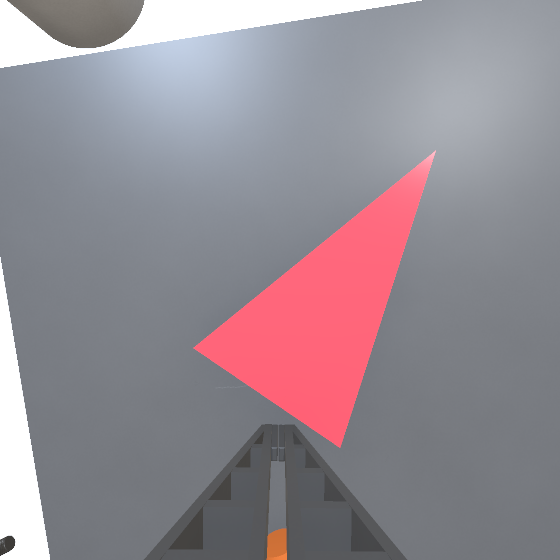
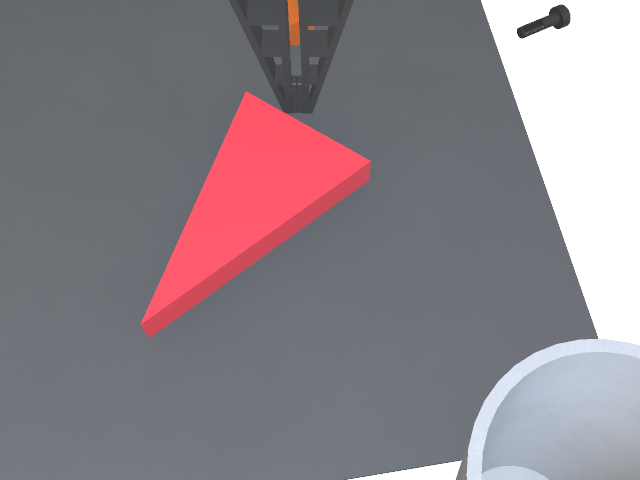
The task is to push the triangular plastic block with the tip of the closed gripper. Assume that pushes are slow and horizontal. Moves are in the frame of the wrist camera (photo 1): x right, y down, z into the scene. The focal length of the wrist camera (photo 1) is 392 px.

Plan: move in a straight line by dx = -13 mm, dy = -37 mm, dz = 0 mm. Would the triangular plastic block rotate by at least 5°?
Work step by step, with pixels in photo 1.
The push goes from (278, 430) to (247, 341).
In photo 1, it goes mostly up.
The center of mass is at (320, 313).
The push's line passes left of the center of mass.
Pushing up, left of the center of mass, turns it clockwise.
Answer: Yes
